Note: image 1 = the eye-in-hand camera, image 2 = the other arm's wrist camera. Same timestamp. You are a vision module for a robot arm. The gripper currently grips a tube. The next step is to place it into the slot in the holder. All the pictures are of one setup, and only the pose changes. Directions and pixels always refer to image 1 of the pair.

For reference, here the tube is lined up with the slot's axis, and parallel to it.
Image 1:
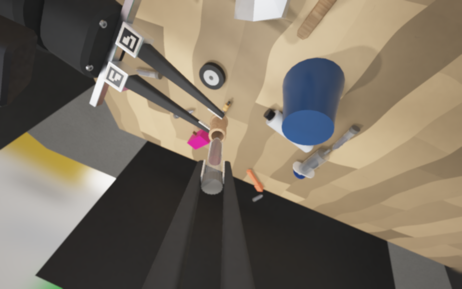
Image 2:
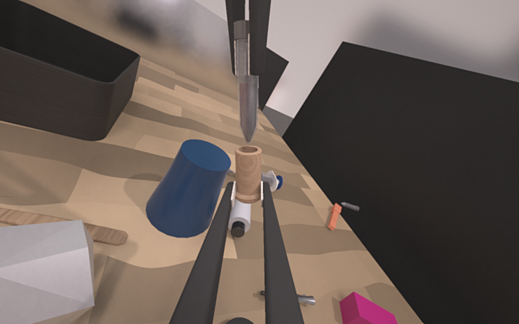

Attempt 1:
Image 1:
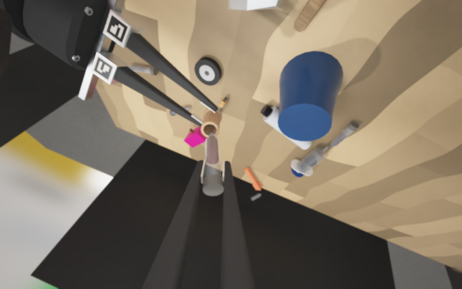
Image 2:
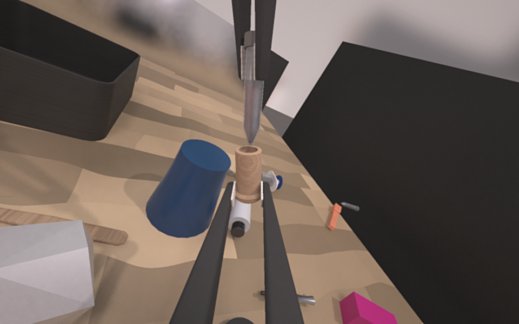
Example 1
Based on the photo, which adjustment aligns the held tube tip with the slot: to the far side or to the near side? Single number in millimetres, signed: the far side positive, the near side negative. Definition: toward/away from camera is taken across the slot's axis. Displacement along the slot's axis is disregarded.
-2.0
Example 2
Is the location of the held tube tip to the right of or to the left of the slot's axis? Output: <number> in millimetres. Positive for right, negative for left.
2.1
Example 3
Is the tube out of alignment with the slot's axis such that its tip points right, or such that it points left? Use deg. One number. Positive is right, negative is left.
-7
